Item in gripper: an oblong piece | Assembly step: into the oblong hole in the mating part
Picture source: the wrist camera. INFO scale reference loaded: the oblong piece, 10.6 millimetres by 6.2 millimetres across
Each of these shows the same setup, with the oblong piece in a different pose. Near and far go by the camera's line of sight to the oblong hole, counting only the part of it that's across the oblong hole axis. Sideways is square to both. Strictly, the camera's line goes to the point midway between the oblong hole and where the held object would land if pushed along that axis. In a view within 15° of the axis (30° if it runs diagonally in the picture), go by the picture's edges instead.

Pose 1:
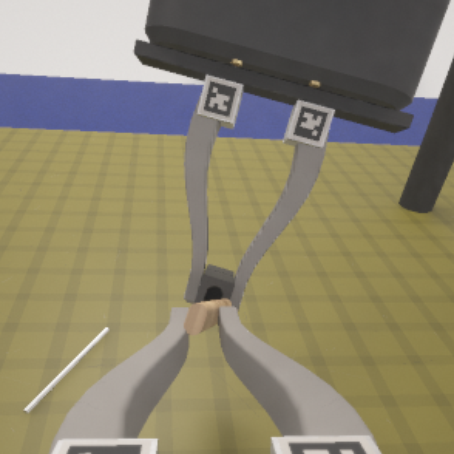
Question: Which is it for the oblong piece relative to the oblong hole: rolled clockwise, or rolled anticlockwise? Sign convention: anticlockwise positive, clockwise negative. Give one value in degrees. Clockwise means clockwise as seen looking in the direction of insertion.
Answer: -1.4
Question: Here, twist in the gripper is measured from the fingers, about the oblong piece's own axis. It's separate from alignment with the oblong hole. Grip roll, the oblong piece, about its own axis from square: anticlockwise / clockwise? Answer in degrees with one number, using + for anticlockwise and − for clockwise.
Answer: -19.7
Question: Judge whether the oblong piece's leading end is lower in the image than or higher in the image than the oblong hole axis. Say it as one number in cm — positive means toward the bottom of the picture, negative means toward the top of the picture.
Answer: 0.4
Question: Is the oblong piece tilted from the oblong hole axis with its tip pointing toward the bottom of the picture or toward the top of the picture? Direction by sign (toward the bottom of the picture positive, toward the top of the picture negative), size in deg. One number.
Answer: 9.3
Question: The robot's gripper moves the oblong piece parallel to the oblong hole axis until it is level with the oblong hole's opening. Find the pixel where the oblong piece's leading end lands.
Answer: [223, 307]
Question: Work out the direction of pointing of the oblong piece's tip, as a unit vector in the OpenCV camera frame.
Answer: [0.19, -0.07, 0.98]

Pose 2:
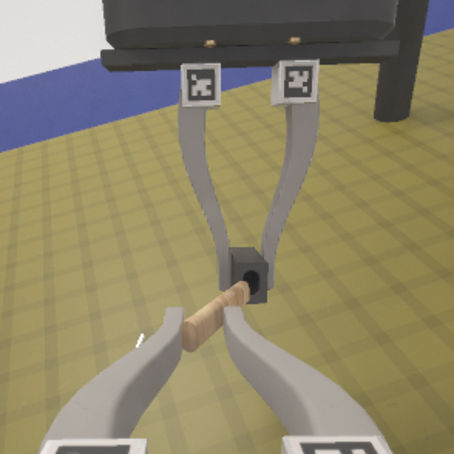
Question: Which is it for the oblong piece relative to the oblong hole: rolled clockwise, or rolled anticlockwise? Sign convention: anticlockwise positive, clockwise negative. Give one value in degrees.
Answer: 5.1
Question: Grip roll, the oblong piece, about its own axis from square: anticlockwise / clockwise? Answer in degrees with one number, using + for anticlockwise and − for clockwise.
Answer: 4.9
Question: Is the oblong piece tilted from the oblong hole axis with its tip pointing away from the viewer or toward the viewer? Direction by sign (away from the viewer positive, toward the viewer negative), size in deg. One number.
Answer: 11.1
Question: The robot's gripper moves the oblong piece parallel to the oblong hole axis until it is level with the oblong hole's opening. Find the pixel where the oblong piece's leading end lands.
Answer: [240, 286]
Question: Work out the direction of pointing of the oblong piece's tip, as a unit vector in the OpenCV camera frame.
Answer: [0.36, -0.28, 0.89]

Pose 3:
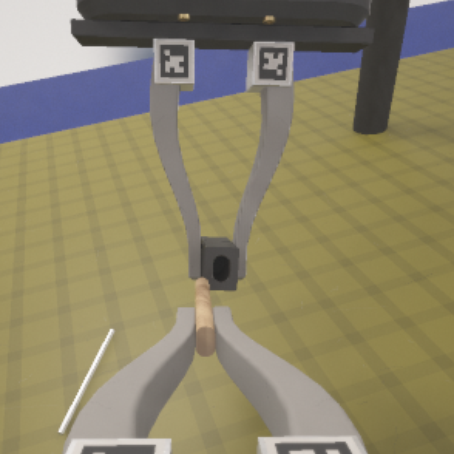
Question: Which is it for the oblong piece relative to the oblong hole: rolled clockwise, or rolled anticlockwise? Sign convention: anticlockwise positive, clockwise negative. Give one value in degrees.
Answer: 2.5
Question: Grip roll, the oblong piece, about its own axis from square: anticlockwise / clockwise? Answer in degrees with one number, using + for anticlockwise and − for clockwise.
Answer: 0.0
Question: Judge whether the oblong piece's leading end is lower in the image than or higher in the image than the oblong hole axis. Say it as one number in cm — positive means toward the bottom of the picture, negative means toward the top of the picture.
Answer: 0.8
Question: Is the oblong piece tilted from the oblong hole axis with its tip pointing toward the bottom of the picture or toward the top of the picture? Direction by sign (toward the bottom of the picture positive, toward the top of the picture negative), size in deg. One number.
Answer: -2.8
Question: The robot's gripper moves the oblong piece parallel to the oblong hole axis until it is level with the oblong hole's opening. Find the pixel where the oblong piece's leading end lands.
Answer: [201, 287]
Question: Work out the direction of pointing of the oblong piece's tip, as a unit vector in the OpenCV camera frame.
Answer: [-0.01, -0.33, 0.94]
